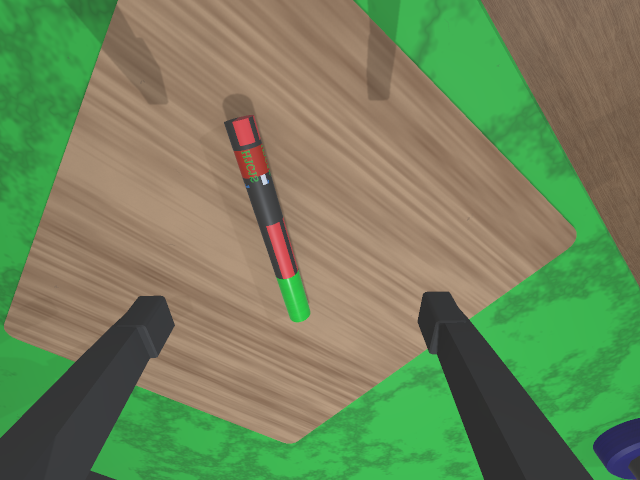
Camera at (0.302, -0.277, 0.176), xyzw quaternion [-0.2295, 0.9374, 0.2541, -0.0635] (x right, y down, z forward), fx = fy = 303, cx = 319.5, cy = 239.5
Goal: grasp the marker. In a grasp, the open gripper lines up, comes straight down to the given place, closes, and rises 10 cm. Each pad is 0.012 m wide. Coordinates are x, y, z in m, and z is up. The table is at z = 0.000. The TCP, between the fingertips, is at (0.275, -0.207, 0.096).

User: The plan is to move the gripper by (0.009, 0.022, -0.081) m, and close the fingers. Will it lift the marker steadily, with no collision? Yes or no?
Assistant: No
